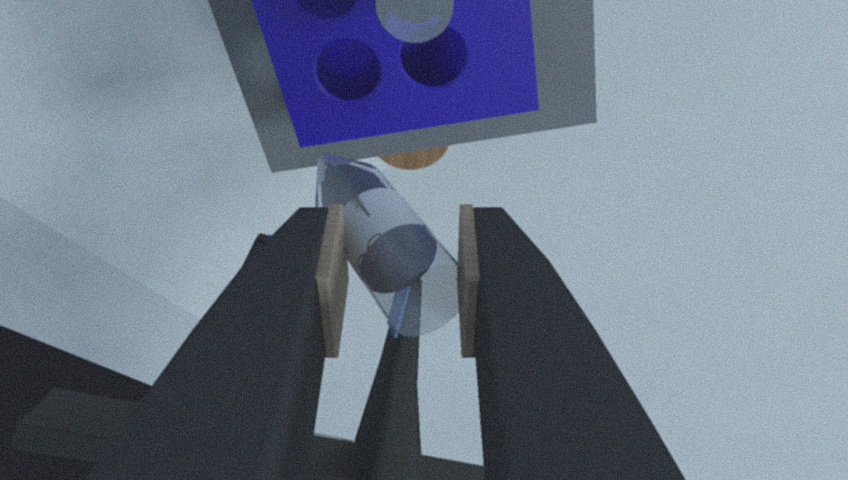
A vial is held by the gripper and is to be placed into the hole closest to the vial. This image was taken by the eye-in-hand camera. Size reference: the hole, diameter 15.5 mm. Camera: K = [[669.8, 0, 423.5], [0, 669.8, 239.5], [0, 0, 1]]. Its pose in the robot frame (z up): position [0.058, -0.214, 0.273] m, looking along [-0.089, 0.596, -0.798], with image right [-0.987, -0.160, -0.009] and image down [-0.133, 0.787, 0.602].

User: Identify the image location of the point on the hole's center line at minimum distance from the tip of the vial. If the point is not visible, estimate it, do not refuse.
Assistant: (331, 138)
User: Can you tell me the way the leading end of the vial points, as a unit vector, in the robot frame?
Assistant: [0.48, 0.03, -0.88]
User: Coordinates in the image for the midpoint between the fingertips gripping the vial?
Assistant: (402, 242)
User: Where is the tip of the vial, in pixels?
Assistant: (325, 161)
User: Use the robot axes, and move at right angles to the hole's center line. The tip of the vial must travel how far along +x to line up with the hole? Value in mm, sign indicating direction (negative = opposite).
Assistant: -0.8
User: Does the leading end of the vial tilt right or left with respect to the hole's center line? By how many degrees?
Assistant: Left, 28°
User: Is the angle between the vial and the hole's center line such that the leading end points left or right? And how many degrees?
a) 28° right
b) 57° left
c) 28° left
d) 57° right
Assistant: c
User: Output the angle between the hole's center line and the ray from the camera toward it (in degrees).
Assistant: 24°
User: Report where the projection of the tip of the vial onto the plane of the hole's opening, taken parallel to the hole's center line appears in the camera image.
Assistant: (342, 93)
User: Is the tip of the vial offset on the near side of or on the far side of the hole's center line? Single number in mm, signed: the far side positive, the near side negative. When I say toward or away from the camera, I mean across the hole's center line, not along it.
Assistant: 5.7
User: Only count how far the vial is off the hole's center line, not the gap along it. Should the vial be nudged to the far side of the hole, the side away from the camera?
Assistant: No
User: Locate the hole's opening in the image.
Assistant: (348, 72)
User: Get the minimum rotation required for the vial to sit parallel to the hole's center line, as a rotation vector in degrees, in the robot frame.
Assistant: [-2, 28, 0]
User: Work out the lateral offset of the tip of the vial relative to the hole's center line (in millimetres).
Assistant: 5.7 mm
